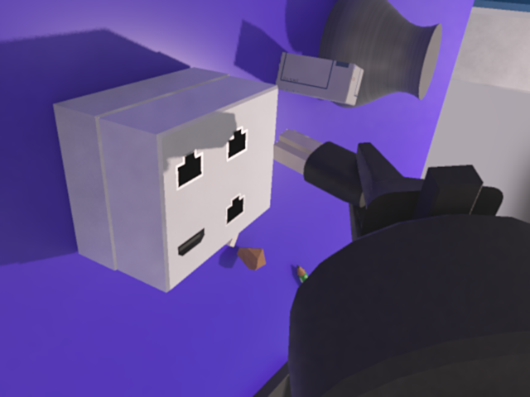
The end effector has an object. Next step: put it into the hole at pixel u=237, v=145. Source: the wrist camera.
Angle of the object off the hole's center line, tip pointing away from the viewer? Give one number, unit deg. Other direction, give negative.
6
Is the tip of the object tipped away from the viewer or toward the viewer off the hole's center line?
Away
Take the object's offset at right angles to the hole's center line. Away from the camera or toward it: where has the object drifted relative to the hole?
Away from it
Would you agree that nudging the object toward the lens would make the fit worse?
No
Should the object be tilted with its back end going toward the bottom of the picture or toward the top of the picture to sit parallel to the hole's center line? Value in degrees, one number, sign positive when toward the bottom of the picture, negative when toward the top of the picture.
-10
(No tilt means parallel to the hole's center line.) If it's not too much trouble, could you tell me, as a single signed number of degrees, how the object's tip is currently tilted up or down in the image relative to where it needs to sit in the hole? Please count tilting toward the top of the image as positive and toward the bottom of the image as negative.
+10°
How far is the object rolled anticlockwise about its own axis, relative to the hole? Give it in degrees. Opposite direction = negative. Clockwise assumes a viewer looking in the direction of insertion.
15
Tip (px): [283, 144]
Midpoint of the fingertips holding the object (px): [358, 173]
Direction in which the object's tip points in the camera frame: [-0.76, -0.44, 0.48]
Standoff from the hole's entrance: 13.5 mm
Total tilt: 12 deg
